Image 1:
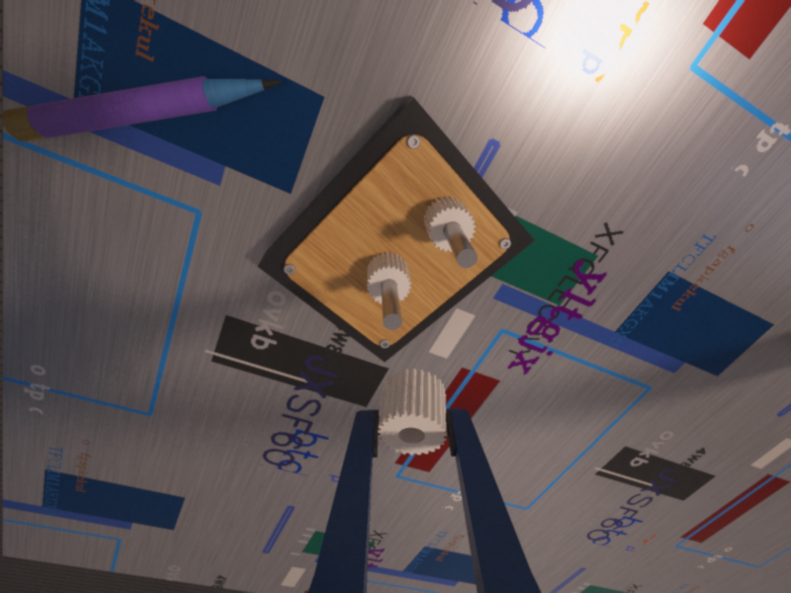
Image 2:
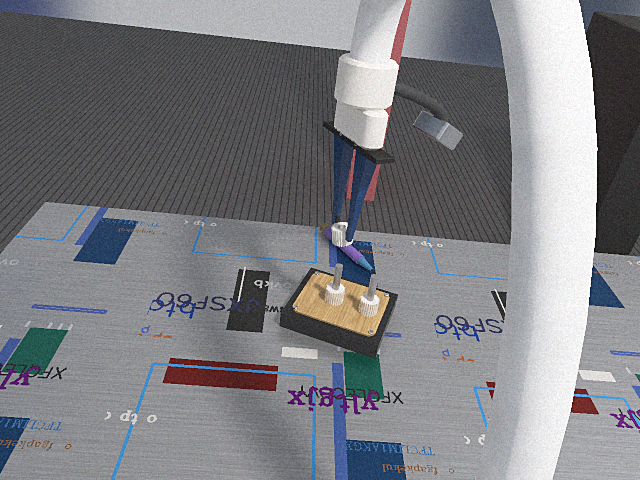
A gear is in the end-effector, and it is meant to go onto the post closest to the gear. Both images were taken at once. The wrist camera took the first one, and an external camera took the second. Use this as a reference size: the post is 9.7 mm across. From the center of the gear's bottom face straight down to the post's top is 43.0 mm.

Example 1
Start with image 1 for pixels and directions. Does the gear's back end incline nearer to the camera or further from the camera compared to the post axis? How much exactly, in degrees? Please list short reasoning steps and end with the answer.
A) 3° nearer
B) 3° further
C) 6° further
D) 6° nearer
If it were straight, the gear would be seen about 44° from end-on
It's seen about 50° from end-on
Its back end leans 50 - 44 = 6° further from the camera, so its leading end points nearer to the camera
Answer: C
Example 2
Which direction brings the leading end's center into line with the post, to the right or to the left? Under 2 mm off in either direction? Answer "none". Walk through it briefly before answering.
Leading end at (413, 390), post at (392, 322)
Gap along the axis ≈ 43.0 mm
Pushed straight on, it lands at (405, 330)
Its miss has a component of 11.3 px to the right
Scale that way ≈ 2.0 px/mm
Offset = 11.3 / 2.0 = 5.6 mm
Answer: left
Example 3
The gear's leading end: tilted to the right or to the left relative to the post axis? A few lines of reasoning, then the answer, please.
Leading end at (413, 390)
20 mm back along its center line: (411, 433)
If it were straight, that would be at (419, 428)
The difference has a component of 7.8 px to the left
At about 2.73 px/mm, that's 7.8 / 2.73 = 2.9 mm
Its back end leans asin(2.9 / 20) = 8° that way, so its leading end points to the right
Answer: right
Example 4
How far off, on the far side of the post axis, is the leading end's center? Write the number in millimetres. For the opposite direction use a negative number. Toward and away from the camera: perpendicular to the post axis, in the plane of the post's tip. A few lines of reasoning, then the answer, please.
Image 1: leading end at (413, 390), post at (392, 322)
Image 2: leading end at (342, 241), post at (339, 265)
Let g be the gap along the axis, d the offset away from image 1's camera, and s the offset to the right in image 1
s ≈ 5.7 mm
In image 1 it looks 28.5 mm out along the axis: 0.56 g + 0.83 d - 0.02 s = 28.5
In image 2 it looks 30.1 mm out along the axis: 0.81 g - 0.37 d - 0.46 s = 30.1
Solving: g = 42.9 mm, d = 5.5 mm
Answer: 5.5
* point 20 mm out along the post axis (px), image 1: (395, 346)
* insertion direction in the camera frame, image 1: [-0.06, -0.50, 0.87]
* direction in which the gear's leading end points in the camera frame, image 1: [0.07, -0.60, 0.80]
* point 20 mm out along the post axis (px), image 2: (341, 253)
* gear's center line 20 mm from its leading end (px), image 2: (341, 227)
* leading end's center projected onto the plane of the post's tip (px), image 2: (338, 269)
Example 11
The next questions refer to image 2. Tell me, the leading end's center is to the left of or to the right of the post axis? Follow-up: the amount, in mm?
left, 0.9 mm
